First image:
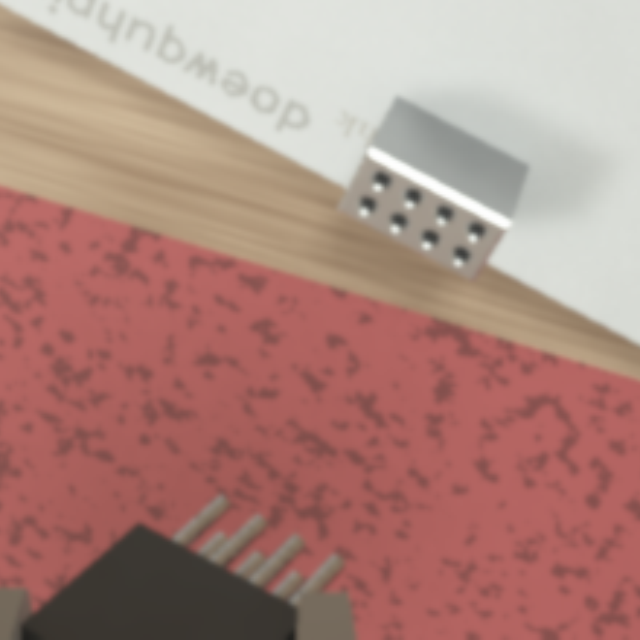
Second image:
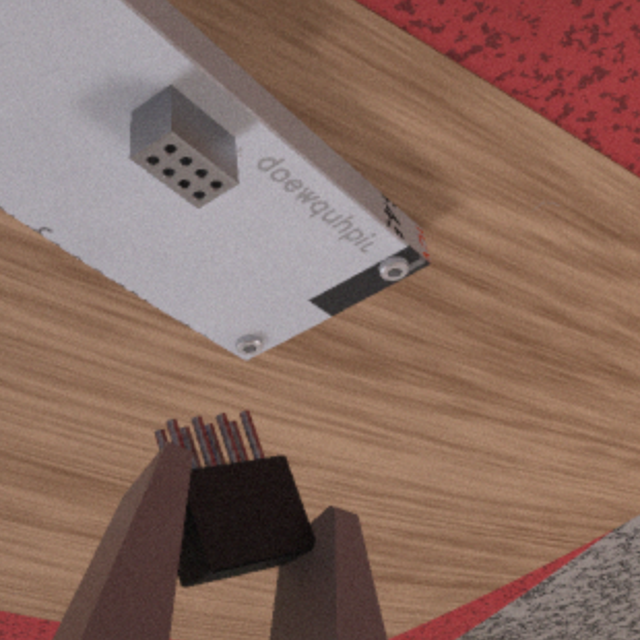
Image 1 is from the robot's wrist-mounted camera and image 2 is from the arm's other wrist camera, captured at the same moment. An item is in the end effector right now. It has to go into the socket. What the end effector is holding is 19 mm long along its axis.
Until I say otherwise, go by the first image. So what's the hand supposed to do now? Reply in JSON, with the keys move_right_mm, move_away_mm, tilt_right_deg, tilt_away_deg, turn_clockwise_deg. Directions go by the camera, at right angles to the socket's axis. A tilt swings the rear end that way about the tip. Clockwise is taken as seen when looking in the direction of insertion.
{"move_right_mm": 0.3, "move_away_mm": -0.7, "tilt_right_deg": 18, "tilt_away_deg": 0, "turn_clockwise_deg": 23}
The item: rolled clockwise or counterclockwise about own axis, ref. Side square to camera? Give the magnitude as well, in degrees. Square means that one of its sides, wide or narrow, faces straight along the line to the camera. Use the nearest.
Counterclockwise, 31°
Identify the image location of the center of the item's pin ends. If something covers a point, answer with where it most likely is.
(278, 551)
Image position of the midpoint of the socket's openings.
(421, 218)
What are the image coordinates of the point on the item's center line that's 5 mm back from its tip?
(237, 591)
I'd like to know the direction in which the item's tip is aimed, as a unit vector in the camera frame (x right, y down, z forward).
[0.53, -0.29, 0.80]
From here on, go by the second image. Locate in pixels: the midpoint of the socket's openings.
(185, 173)
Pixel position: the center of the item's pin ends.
(202, 421)
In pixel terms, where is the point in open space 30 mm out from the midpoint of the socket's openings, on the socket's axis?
(192, 338)
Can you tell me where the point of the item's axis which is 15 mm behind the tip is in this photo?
(239, 535)
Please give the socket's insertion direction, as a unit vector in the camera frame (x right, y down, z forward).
[-0.16, -0.68, 0.72]
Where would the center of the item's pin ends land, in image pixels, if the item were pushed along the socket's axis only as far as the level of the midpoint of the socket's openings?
(189, 172)
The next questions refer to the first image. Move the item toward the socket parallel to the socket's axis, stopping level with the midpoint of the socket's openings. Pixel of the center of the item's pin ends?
(416, 222)
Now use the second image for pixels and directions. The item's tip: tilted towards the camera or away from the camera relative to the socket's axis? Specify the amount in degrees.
Towards, 13°
